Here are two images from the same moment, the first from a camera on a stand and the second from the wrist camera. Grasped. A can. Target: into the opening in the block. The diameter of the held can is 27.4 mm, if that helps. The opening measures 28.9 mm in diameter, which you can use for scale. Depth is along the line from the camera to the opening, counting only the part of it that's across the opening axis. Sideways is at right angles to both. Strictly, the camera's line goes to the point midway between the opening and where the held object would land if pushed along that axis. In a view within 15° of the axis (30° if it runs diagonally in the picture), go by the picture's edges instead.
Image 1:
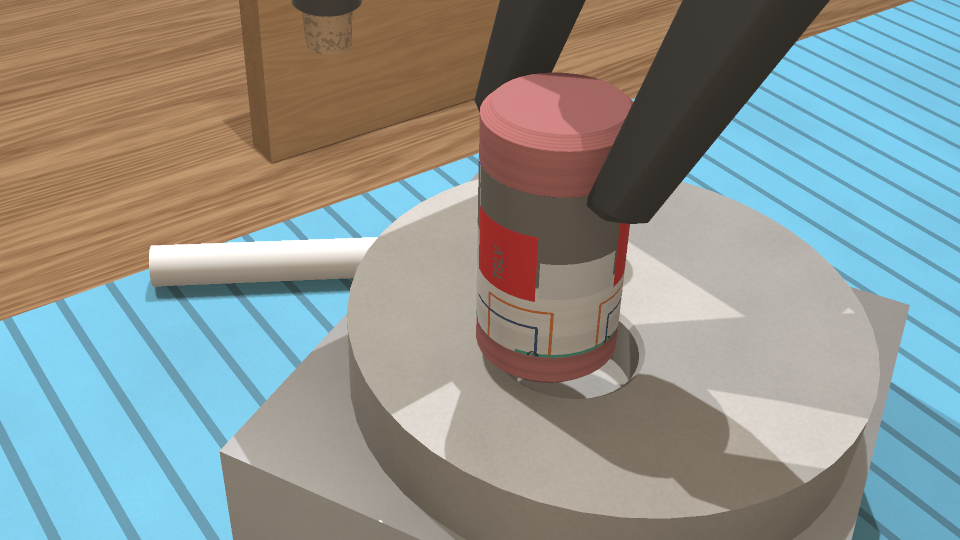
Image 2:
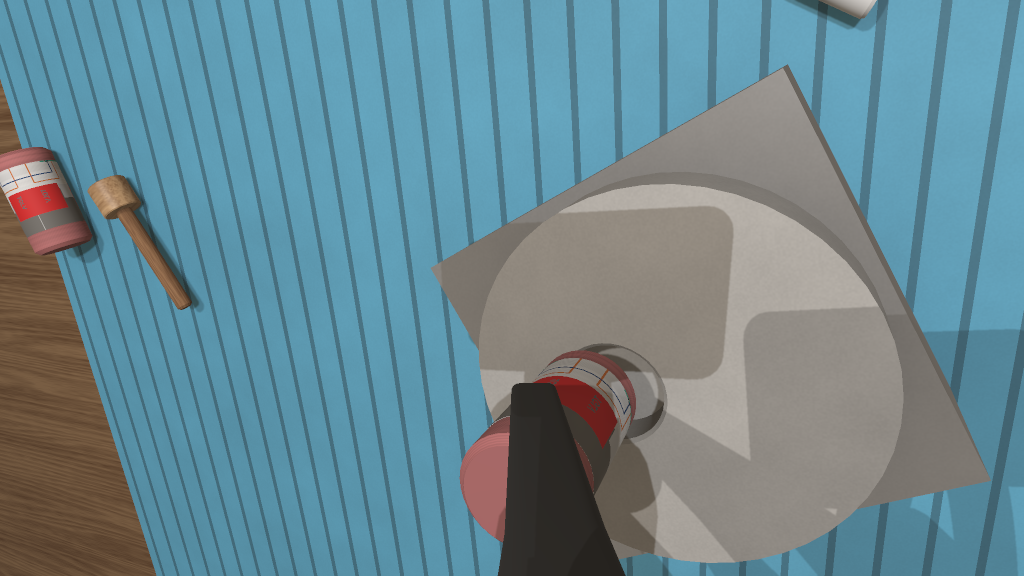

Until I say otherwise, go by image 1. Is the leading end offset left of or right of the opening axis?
Left
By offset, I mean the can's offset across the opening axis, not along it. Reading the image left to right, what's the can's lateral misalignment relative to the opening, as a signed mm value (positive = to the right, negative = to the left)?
-4.4 mm
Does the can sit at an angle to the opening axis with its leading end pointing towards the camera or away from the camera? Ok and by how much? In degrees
3° towards
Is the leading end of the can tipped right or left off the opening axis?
Right
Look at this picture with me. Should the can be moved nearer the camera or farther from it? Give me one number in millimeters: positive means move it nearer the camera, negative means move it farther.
-3.5 mm
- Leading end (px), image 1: [545, 343]
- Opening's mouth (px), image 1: [567, 343]
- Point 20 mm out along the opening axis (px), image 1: [578, 265]
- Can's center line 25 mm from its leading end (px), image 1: [552, 237]
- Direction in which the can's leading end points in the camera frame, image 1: [-0.01, 0.82, 0.58]
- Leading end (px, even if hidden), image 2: [588, 394]
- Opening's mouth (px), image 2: [610, 395]
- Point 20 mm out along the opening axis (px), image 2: [590, 432]
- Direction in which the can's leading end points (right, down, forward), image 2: [0.39, -0.26, 0.88]
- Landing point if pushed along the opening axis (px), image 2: [591, 390]
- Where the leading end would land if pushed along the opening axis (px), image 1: [544, 352]
